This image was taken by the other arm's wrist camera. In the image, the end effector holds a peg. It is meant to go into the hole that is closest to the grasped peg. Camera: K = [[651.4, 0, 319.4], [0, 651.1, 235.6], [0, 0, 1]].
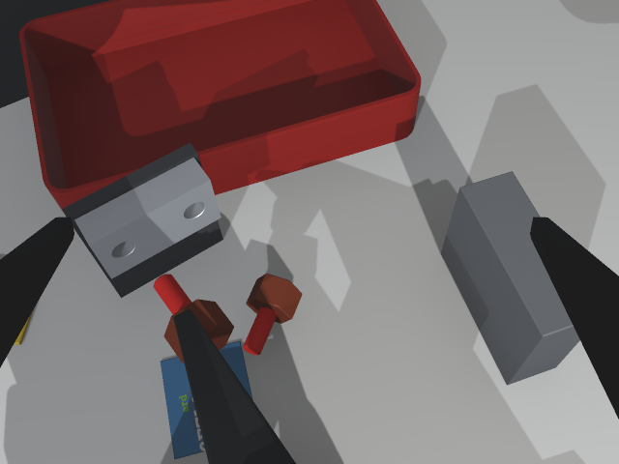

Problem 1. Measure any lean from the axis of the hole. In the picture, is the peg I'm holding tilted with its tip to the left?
Yes
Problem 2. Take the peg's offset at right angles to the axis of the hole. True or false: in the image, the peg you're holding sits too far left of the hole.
False
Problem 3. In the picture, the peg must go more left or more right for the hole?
More left
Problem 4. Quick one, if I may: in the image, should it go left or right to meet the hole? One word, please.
left
